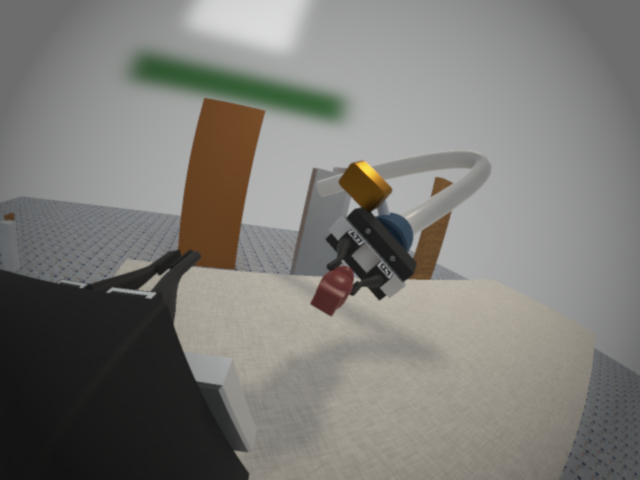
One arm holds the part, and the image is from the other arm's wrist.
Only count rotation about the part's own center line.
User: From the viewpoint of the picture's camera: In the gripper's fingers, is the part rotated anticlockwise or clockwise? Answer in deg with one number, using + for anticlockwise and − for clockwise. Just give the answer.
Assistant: 18.5

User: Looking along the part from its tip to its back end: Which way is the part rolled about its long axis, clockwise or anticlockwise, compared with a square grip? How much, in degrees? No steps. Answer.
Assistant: Anticlockwise, 18.5°
